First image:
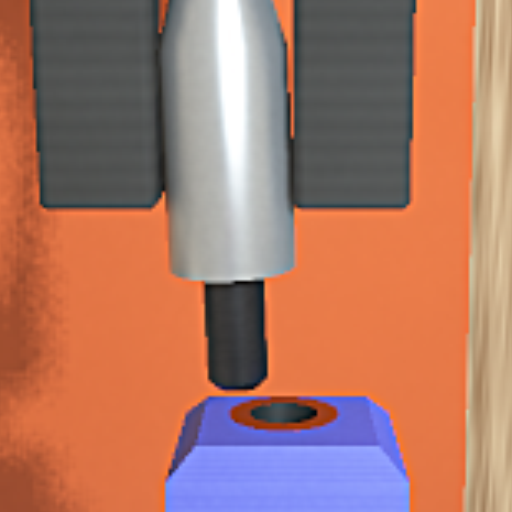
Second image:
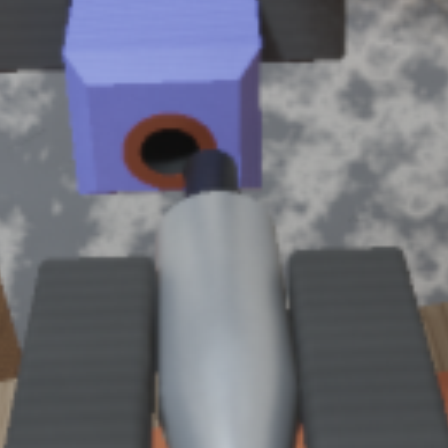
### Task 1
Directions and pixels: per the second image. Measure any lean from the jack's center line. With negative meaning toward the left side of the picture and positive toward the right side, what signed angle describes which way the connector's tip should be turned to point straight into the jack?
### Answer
+2°
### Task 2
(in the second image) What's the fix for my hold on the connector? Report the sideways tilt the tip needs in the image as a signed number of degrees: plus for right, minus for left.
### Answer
2°
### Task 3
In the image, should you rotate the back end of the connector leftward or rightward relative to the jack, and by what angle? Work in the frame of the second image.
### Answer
Leftward, 2°
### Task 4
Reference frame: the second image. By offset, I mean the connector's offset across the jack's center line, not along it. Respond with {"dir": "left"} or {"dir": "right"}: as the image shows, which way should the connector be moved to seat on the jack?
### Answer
{"dir": "left"}
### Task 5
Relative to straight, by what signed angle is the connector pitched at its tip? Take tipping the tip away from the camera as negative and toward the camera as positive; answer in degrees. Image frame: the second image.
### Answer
-3°
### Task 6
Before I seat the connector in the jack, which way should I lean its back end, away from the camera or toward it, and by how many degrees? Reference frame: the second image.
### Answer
Away from the camera, by 3 degrees.
